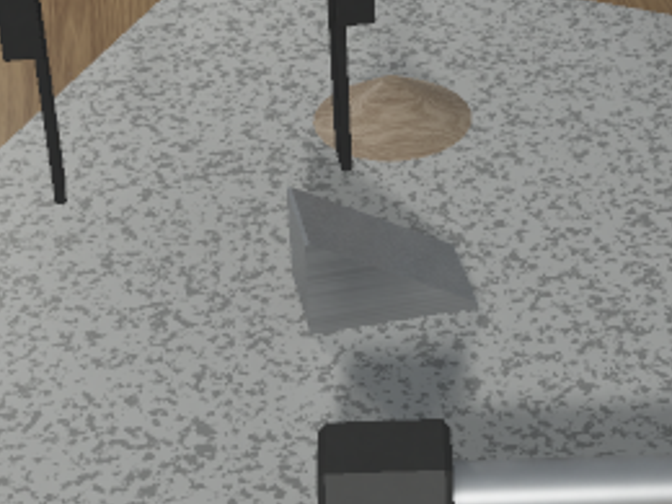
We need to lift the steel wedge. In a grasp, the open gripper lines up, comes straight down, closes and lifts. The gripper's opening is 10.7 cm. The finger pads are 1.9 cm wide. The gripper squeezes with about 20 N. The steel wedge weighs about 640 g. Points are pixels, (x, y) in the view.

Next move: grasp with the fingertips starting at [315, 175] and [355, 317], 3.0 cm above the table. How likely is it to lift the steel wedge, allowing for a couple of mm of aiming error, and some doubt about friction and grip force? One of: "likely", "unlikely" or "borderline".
likely
